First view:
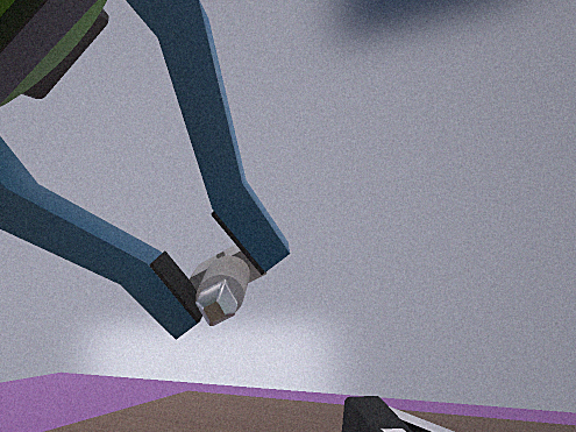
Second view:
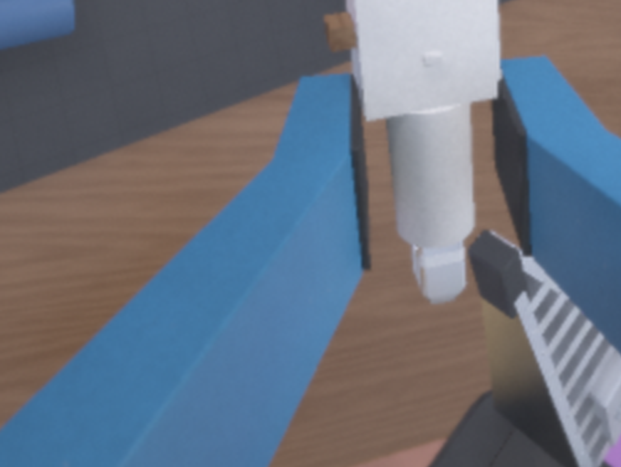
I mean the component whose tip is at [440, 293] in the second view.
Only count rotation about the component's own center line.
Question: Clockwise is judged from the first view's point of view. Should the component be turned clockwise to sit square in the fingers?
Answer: no
